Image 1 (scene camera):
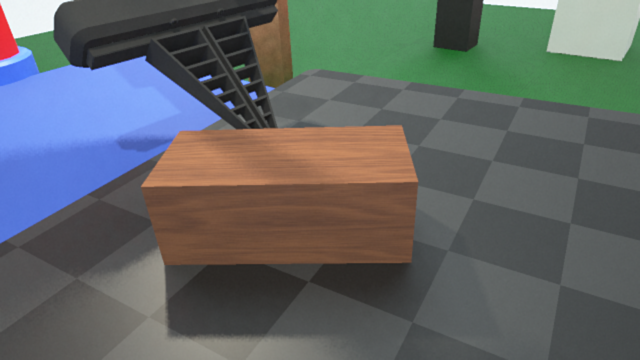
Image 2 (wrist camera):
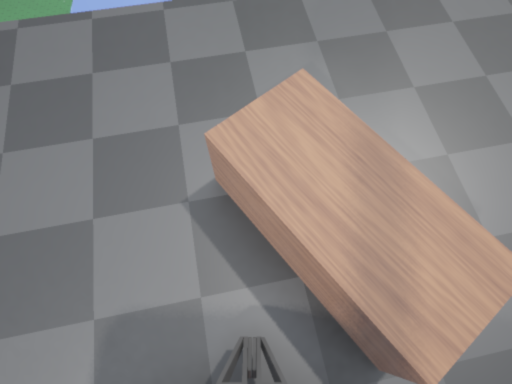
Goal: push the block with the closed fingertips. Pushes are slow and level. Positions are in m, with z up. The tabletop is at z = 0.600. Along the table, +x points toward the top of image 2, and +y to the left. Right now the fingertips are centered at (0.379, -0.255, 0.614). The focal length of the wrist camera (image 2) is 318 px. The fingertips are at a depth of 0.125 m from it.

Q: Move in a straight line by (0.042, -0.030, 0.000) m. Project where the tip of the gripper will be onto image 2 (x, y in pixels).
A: (320, 237)

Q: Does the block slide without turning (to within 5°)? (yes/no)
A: yes

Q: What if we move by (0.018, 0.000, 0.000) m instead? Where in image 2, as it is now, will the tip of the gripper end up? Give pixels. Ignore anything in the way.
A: (252, 292)
